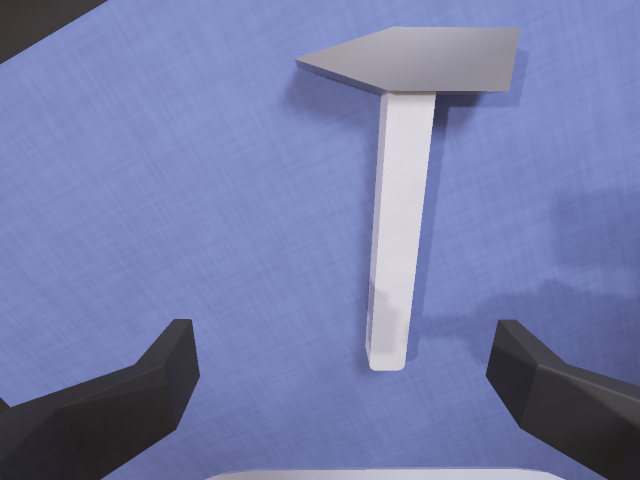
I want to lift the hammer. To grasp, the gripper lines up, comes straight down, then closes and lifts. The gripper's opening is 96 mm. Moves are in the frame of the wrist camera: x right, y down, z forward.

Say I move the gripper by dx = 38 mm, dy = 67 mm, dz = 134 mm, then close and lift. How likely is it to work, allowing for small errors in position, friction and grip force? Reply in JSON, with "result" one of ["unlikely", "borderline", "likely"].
{"result": "unlikely"}

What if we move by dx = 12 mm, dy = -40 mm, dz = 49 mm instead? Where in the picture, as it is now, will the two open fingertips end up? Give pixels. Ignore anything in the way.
(261, 230) and (464, 231)

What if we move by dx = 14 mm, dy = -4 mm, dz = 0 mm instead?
(238, 338) and (533, 337)

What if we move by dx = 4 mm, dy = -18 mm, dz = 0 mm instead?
(208, 294) and (503, 294)

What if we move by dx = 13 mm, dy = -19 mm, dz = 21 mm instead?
(250, 281) and (497, 281)

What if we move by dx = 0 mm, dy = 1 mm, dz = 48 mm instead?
(234, 317) and (439, 317)

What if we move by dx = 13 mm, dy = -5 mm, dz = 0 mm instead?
(235, 334) and (529, 334)
